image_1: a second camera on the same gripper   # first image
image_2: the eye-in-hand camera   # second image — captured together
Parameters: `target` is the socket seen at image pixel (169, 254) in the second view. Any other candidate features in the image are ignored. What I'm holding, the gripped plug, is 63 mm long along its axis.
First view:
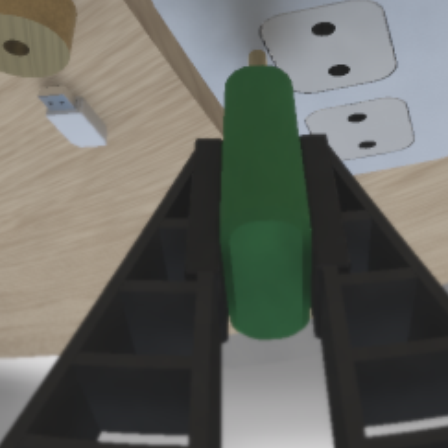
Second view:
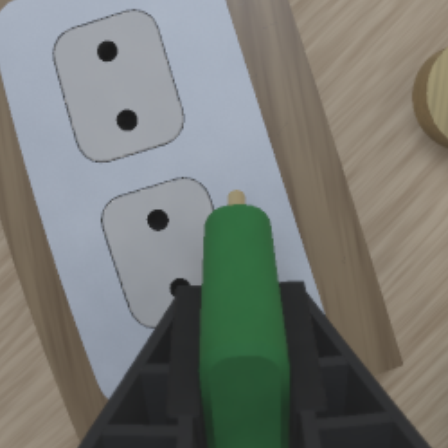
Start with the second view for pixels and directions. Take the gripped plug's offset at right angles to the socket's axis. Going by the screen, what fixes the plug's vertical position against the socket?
Bring it lower
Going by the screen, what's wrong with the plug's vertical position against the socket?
It's high
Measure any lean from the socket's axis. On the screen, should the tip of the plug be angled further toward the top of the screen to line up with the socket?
No
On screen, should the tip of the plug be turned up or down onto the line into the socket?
down
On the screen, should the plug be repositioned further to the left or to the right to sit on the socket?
It should be repositioned further to the left.
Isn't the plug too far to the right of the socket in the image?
Yes
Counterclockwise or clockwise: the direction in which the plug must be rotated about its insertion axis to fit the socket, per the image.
counterclockwise
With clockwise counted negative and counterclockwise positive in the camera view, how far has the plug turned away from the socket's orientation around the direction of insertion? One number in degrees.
-15°
